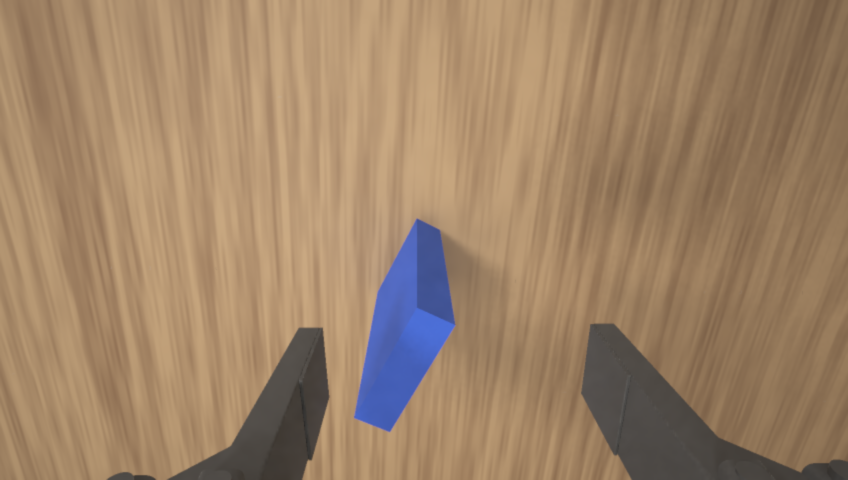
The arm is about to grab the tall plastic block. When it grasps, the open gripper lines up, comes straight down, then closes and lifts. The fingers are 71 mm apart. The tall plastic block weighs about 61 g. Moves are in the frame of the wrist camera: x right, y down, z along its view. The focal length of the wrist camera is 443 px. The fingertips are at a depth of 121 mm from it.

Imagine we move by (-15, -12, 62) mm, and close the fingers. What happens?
It's held firmly, and lifts cleanly.

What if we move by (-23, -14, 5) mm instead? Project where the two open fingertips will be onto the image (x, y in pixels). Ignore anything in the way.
(247, 308) and (496, 305)

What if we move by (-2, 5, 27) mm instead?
(337, 357) and (549, 353)

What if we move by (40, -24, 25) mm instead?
(464, 269) and (678, 266)
